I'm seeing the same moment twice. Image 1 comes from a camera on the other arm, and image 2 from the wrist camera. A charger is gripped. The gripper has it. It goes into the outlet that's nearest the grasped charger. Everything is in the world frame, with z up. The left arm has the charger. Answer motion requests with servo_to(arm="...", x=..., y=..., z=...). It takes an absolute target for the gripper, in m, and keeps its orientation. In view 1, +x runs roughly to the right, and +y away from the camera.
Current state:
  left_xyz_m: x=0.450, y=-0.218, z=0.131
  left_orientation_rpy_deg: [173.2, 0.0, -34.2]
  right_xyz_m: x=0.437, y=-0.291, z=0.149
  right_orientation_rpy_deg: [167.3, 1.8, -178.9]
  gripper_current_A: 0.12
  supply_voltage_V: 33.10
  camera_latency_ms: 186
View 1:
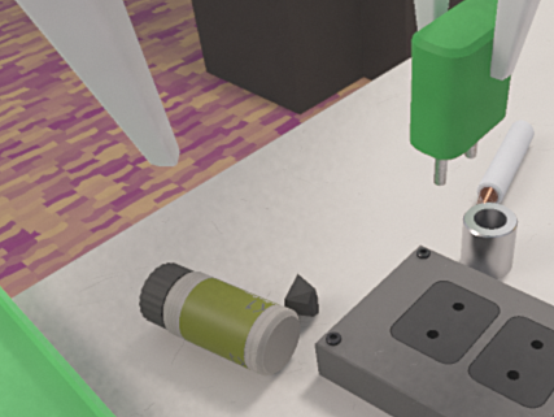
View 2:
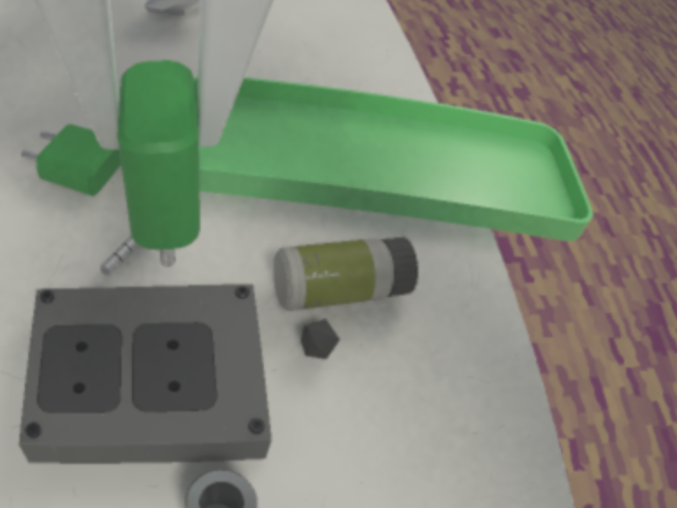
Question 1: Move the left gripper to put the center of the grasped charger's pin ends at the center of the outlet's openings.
servo_to(arm="left", x=0.449, y=-0.217, z=0.057)
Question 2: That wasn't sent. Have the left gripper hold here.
servo_to(arm="left", x=0.450, y=-0.218, z=0.131)
